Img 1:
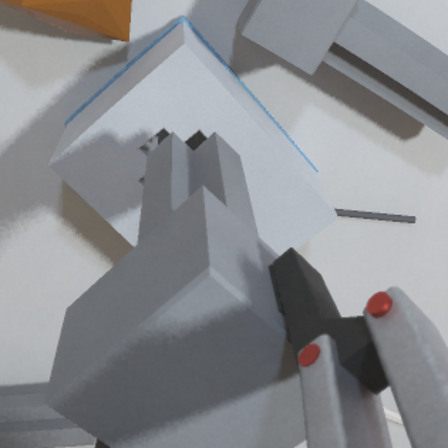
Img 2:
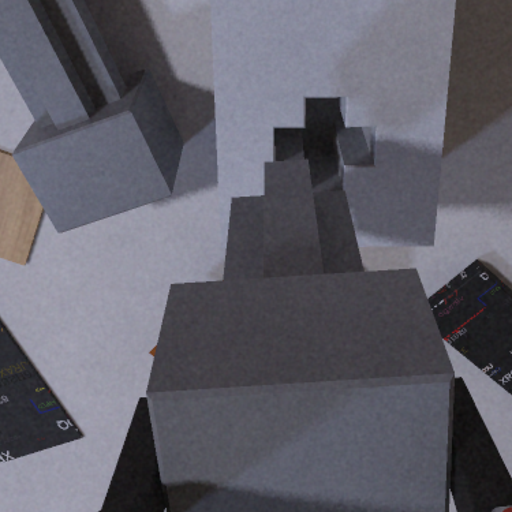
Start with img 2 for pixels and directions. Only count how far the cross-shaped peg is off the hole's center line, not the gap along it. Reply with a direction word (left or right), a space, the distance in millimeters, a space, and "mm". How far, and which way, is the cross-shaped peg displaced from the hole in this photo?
left 15 mm

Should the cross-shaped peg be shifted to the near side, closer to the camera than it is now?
Yes

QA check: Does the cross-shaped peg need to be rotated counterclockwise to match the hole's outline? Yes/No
No

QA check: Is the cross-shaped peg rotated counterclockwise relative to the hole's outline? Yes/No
Yes

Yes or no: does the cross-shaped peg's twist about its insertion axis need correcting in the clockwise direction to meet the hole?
Yes
